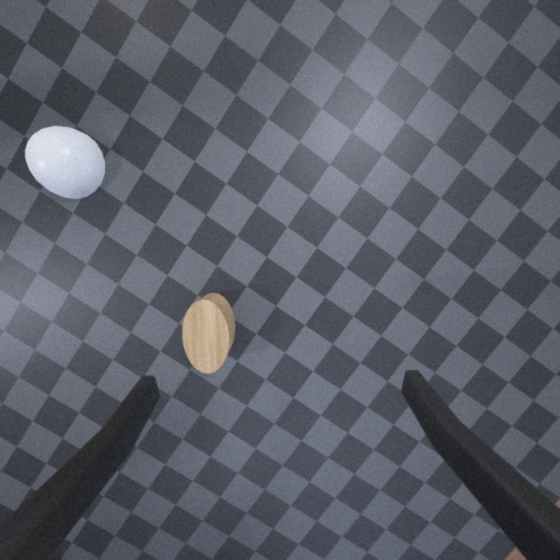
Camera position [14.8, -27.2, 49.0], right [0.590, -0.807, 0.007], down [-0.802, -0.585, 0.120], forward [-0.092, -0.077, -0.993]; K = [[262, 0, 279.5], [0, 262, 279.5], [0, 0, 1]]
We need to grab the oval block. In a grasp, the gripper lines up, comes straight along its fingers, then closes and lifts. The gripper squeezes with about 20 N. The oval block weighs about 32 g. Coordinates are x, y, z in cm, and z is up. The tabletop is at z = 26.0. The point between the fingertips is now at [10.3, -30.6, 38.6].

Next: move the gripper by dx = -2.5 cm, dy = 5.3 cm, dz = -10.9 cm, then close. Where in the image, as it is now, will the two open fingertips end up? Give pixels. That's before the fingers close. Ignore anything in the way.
[146, 305] and [271, 303]

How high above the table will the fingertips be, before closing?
1.8 cm

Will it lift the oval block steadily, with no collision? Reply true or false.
true
